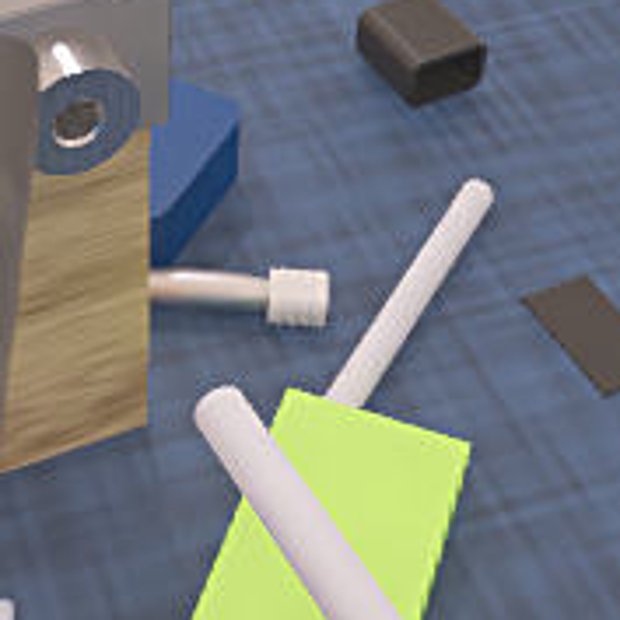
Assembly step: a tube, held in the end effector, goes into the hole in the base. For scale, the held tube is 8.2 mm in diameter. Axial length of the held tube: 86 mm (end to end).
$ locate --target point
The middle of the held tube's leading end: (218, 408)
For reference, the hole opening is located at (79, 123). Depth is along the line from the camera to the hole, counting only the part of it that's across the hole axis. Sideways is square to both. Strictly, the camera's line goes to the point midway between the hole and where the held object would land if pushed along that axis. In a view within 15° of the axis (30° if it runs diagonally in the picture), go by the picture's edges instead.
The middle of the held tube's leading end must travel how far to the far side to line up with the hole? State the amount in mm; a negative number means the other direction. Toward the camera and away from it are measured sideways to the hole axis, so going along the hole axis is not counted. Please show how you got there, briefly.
Leading end at (218, 408), hole at (79, 123)
Gap along the axis ≈ 53.4 mm
Pushed straight in, it lands at (84, 182)
Its miss has a component of 53.3 px to the far side
Scale that way ≈ 4.04 px/mm
Offset = 53.3 / 4.04 = 13.2 mm
Answer: -13.2

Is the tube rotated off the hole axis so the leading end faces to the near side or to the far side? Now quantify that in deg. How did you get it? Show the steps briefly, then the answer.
If it were straight, the tube would be seen about 56° from end-on
It's seen about 52° from end-on
Its rear end leans 56 - 52 = 4° to the near side, so its leading end points to the far side
Answer: far side, 4°

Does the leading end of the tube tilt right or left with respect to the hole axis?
left

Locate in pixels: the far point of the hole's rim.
(88, 138)

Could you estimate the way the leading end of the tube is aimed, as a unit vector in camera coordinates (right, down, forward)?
[-0.39, -0.49, 0.78]

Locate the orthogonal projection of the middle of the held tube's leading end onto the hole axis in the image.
(217, 348)
